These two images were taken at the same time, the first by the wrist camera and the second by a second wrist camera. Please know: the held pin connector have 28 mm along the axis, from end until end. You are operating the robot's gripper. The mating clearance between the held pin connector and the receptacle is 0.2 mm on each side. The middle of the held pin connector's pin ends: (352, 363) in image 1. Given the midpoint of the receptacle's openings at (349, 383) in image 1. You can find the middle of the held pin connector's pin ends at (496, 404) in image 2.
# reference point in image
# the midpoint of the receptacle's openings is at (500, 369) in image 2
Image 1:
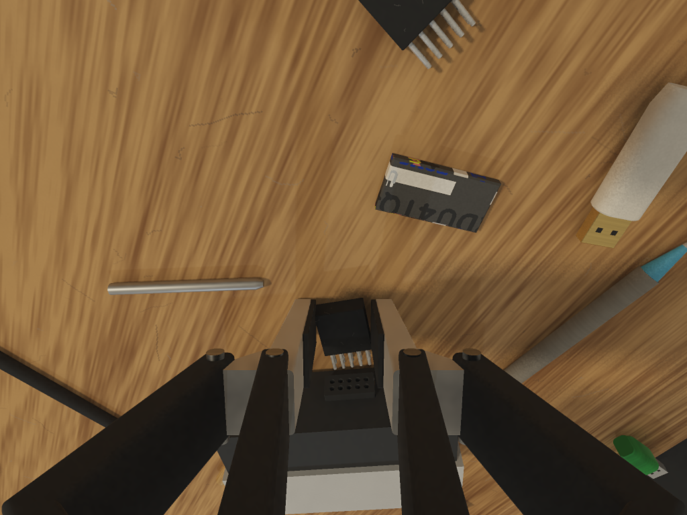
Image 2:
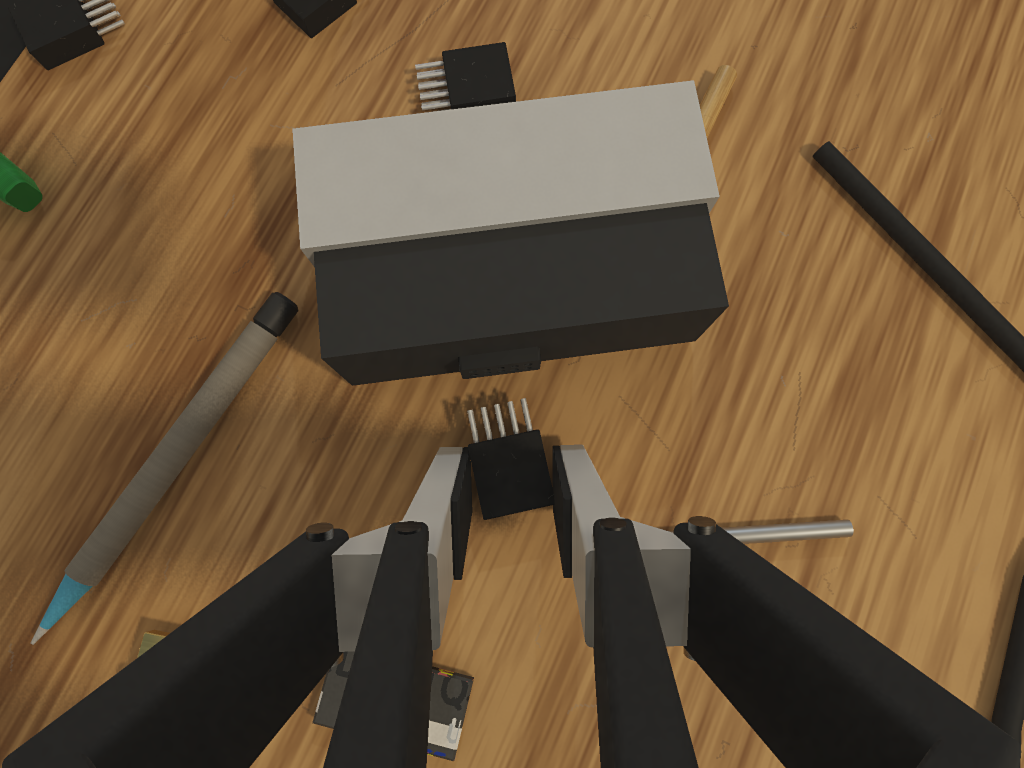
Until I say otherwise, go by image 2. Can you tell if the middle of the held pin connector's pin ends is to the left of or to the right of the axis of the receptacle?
Left

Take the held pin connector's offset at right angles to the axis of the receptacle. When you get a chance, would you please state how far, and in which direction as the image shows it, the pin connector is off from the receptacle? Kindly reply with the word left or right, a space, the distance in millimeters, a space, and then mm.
left 2.3 mm

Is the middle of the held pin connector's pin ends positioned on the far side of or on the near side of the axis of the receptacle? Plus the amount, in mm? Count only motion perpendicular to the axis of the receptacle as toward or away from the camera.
Far side, 3.4 mm

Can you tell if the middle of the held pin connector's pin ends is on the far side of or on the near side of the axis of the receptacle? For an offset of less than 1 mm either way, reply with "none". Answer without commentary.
Far side

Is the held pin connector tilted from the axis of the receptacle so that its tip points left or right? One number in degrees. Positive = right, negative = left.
-5

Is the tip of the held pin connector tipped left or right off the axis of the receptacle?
Left

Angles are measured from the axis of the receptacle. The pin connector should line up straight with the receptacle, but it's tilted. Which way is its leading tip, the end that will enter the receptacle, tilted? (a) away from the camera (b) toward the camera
b

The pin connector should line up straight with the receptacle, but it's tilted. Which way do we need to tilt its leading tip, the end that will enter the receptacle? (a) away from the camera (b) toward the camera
a
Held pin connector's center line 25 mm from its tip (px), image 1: (340, 312)
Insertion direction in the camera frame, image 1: [0.11, 0.81, 0.58]
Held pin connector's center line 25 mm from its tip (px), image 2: (517, 500)
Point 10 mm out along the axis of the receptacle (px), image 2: (506, 408)
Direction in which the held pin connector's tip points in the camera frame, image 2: [-0.21, -0.97, 0.07]
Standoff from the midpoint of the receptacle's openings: 8.2 mm
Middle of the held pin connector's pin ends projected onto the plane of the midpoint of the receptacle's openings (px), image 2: (492, 374)
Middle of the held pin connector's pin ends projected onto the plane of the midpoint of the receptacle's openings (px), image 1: (354, 376)

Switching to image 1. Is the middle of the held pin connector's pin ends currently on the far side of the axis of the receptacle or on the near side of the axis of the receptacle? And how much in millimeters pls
Far side, 3.2 mm

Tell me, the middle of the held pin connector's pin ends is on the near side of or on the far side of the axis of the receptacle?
Far side

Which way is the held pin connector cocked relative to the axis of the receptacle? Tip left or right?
Right
